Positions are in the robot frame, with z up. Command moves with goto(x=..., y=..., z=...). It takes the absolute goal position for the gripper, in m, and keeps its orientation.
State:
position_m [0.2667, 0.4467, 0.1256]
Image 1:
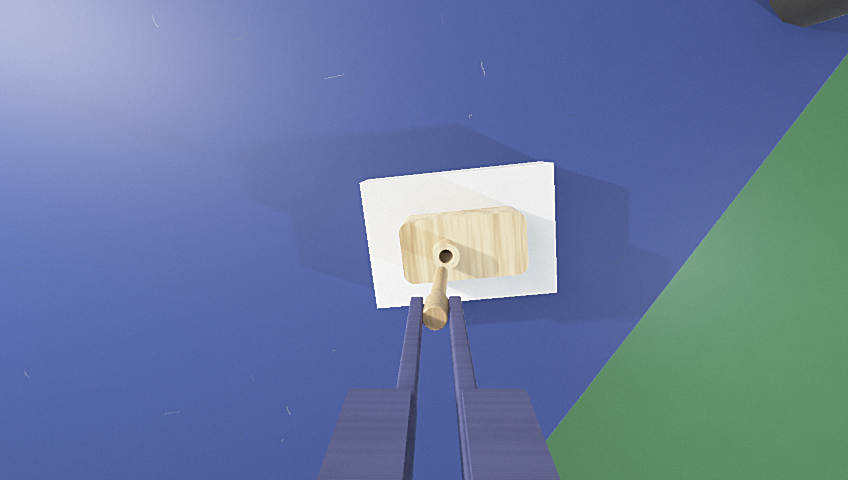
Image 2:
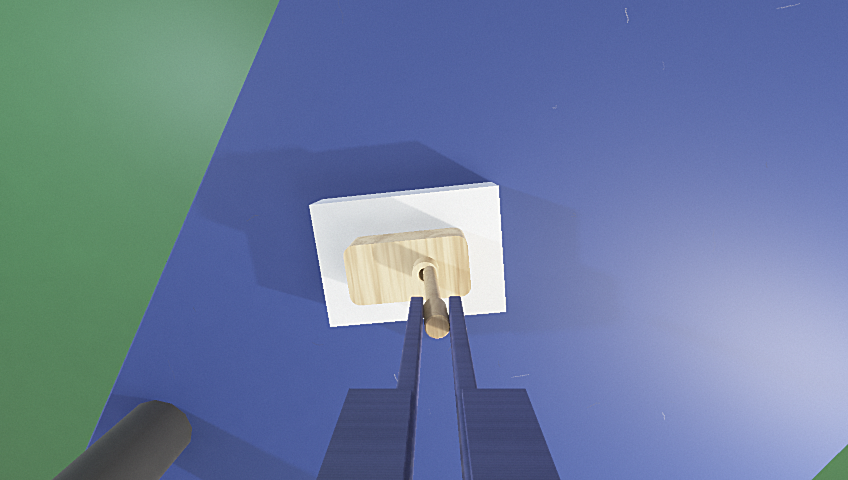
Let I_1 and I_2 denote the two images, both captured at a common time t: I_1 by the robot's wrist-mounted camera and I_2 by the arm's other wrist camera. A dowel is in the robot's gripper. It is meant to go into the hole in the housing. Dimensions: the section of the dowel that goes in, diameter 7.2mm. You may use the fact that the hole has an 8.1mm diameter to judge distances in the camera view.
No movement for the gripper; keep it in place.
goto(x=0.2667, y=0.4467, z=0.1256)
